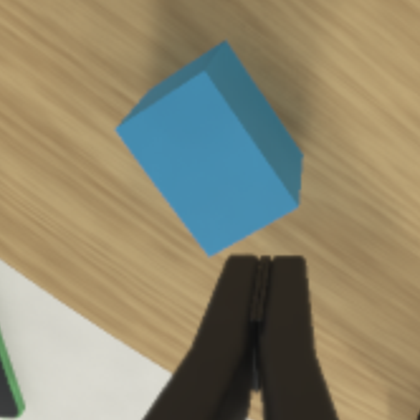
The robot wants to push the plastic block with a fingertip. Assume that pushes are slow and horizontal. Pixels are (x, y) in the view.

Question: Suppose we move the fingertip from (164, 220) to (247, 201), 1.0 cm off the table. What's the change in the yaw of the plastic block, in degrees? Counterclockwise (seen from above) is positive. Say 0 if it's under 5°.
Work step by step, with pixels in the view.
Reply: In the view, it goes mostly right.
The center of mass is at (217, 143). Projected to the push's height, it's at (223, 128).
The push's line passes below the center of mass.
Pushing right, below the center of mass, turns it counterclockwise.
Answer: 29
